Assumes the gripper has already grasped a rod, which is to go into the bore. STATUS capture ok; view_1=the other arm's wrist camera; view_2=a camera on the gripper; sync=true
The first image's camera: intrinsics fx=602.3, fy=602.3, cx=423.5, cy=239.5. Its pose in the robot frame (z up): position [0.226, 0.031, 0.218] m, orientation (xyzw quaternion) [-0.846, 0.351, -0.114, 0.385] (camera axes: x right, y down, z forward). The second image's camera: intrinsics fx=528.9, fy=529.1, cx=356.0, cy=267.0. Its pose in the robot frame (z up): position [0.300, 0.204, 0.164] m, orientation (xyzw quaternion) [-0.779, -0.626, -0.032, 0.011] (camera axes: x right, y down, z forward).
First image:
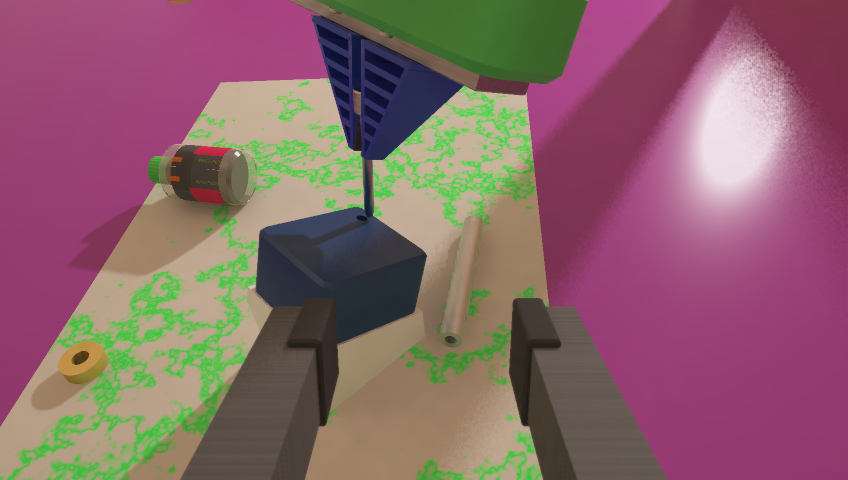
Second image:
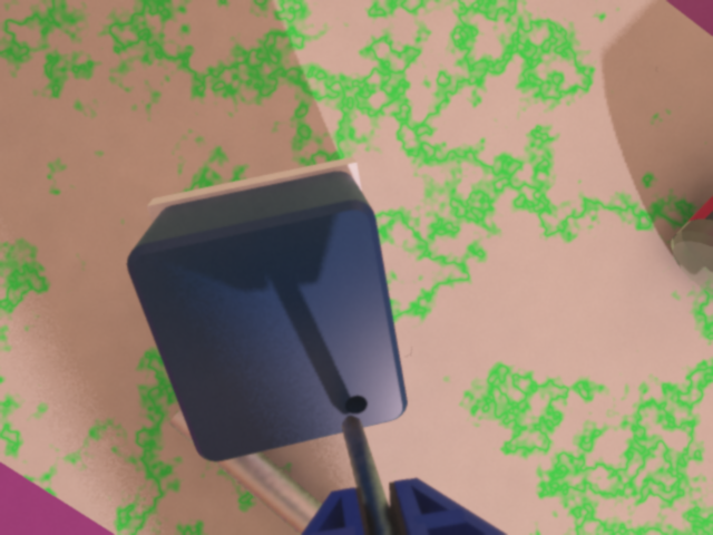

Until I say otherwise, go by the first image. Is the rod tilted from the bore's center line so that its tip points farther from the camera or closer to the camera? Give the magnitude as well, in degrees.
farther, 6°

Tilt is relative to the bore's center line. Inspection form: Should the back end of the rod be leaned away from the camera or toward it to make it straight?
The back end should be leaned 6° away from the camera.

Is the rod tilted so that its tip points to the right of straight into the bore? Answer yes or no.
yes
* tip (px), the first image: [369, 216]
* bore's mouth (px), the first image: [361, 218]
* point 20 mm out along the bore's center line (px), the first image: [368, 176]
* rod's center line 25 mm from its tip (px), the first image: [367, 165]
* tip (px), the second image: [350, 420]
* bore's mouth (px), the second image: [356, 404]
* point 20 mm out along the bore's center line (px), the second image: [370, 470]
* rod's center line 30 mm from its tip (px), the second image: [374, 503]
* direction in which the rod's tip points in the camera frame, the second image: [-0.14, -0.18, 0.97]
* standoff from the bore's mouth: 1.5 mm
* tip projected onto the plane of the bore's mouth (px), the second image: [349, 416]
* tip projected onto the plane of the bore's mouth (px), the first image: [369, 219]

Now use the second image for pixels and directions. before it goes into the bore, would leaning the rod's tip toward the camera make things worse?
no

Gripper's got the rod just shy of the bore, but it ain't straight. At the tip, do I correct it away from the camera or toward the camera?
Toward
